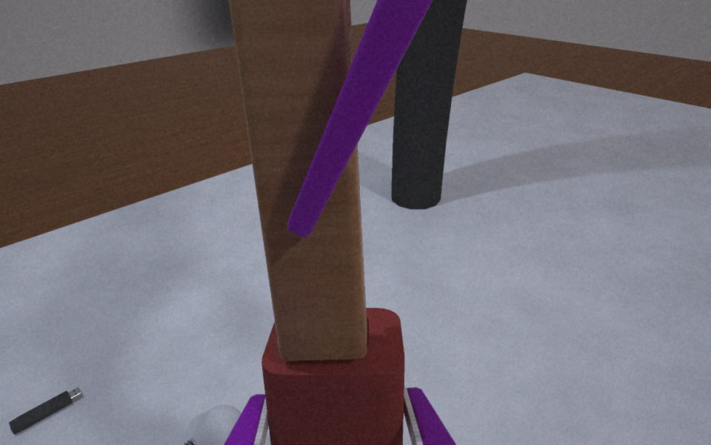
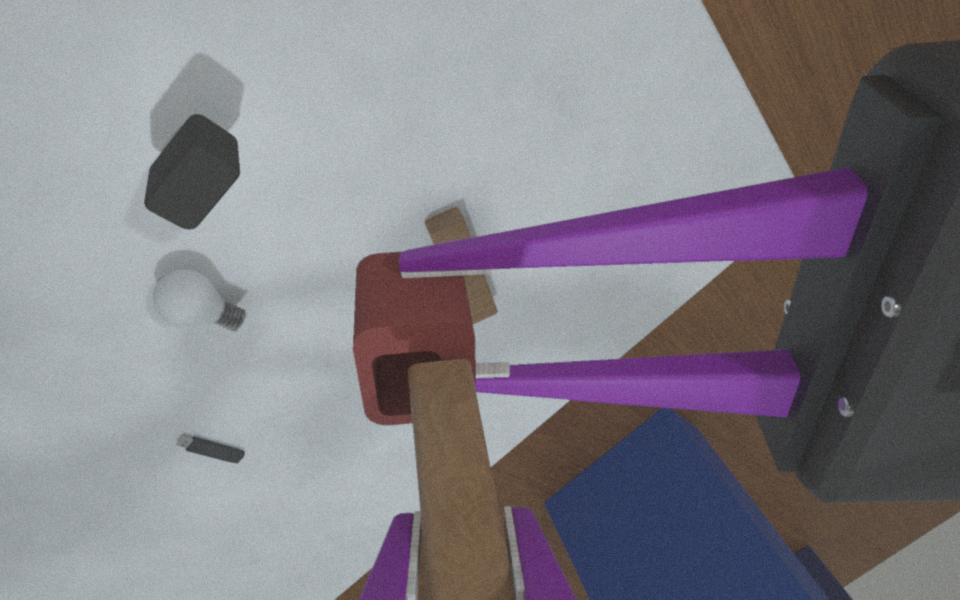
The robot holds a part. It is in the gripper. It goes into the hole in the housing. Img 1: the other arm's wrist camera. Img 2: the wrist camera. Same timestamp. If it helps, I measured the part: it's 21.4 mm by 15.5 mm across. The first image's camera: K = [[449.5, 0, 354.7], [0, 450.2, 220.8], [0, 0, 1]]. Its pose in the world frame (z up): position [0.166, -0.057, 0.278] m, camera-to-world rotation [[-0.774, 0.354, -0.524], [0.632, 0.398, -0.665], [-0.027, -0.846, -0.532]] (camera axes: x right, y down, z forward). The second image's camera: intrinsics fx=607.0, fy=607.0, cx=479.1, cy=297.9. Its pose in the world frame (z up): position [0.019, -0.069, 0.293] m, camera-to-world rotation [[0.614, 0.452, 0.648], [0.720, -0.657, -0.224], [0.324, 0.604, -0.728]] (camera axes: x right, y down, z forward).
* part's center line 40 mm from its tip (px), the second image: [461, 539]
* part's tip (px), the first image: [325, 340]
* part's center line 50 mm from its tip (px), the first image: [306, 146]
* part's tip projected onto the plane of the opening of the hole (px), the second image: [439, 380]
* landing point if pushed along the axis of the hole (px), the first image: [325, 350]

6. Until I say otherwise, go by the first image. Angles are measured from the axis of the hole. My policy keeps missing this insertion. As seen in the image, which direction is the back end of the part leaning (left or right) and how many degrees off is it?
Left, 2 degrees
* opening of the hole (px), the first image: [326, 331]
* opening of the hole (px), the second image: [408, 384]
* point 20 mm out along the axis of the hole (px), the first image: [323, 266]
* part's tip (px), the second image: [440, 389]
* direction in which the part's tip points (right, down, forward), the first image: [0.05, 0.93, 0.37]

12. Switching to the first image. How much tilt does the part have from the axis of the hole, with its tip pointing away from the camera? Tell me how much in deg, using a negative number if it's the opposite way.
1

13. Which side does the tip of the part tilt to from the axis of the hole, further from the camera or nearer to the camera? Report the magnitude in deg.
further, 1°
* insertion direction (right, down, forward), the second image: [-0.13, -0.63, 0.77]

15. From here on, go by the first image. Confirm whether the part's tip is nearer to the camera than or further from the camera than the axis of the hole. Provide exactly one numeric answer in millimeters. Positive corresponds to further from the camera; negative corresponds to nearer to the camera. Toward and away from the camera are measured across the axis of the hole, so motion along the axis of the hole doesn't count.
-8.0
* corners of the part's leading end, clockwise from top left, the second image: [407, 364], [470, 357], [471, 412], [413, 419]

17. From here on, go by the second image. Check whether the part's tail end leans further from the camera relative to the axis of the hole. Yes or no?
yes
